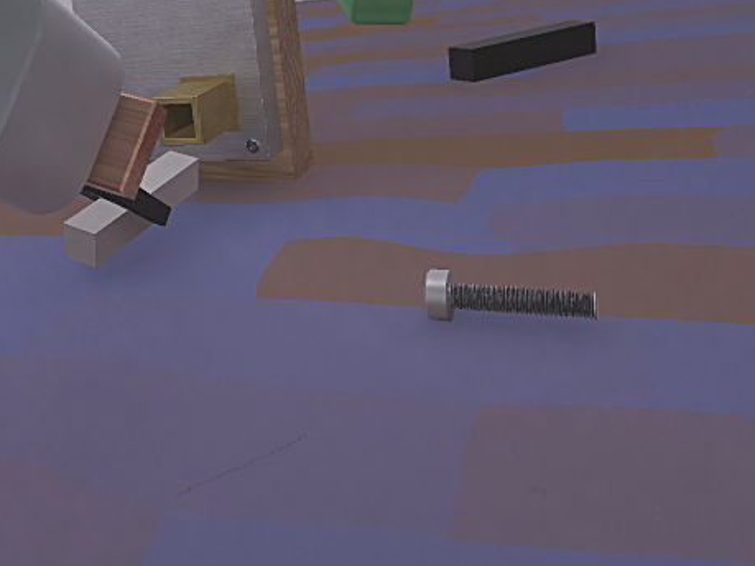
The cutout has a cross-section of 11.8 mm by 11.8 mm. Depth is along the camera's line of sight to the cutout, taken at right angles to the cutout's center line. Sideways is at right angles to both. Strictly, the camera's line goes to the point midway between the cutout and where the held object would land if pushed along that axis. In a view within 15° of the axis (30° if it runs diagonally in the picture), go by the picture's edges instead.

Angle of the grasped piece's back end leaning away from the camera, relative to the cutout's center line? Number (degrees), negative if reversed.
8.4
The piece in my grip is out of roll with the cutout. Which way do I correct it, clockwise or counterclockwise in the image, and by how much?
Counterclockwise, by 12.9°.
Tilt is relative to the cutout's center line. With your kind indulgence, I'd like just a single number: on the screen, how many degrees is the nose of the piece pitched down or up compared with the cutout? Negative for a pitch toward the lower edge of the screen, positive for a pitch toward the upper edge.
+2.3°
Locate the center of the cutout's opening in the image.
(177, 121)
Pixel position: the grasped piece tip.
(184, 169)
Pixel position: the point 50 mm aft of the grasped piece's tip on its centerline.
(95, 234)
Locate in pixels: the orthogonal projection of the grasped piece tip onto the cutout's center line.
(175, 122)
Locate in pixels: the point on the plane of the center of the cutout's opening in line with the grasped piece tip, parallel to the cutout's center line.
(185, 168)
